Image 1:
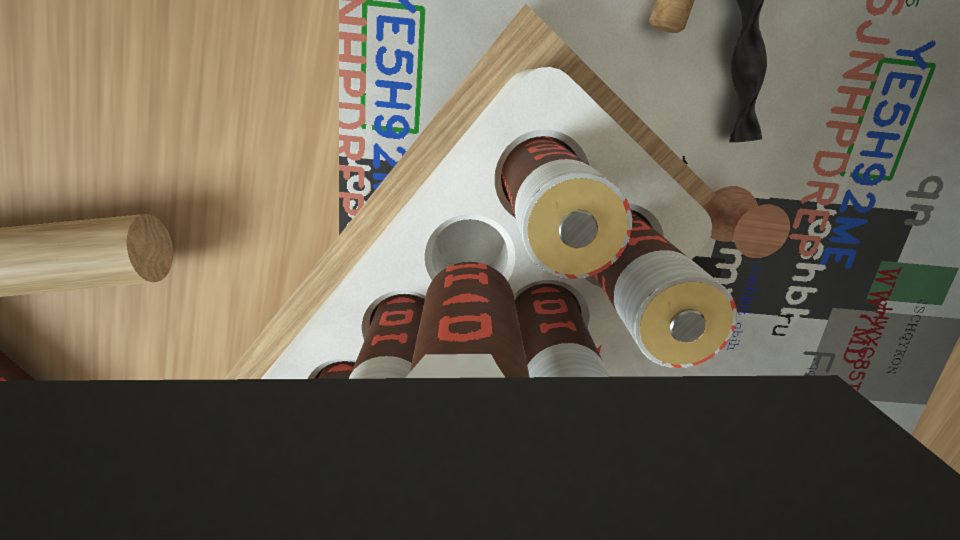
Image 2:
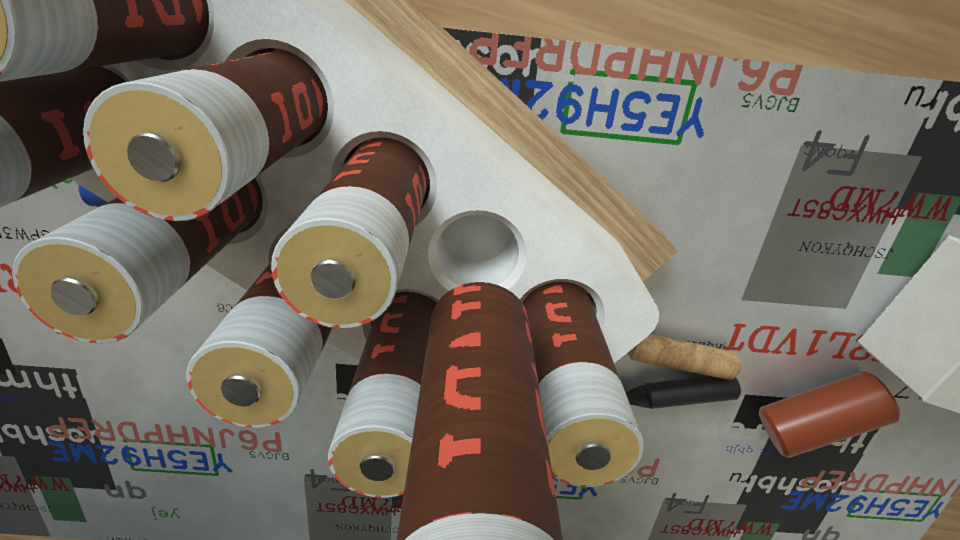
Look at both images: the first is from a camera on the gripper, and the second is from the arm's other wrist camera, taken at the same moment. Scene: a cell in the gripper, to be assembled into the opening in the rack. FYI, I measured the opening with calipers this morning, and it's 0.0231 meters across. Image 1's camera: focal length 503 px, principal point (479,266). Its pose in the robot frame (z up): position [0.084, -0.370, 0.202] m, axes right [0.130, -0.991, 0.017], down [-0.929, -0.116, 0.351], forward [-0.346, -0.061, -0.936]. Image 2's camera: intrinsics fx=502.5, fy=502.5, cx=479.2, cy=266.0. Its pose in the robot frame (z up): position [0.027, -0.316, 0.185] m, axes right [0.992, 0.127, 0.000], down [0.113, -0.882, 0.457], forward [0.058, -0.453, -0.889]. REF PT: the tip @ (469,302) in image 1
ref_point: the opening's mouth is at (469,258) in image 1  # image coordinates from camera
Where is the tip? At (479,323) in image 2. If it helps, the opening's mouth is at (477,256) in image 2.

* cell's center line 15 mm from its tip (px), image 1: (469,332)
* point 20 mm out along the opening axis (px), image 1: (469,284)
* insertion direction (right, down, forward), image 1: [-0.02, -0.35, 0.94]
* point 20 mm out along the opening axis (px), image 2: (477,293)
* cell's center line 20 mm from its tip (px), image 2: (479,385)
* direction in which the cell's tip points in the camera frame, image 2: [0.00, -0.46, 0.89]
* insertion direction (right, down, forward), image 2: [0.00, -0.46, 0.89]
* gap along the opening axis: 32.9 mm
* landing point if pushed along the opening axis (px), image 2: (479,256)
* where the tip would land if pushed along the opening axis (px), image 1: (469,256)
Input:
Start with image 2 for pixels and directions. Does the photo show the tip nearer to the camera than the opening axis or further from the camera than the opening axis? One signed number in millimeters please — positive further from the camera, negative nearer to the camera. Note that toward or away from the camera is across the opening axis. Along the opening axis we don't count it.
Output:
0.0
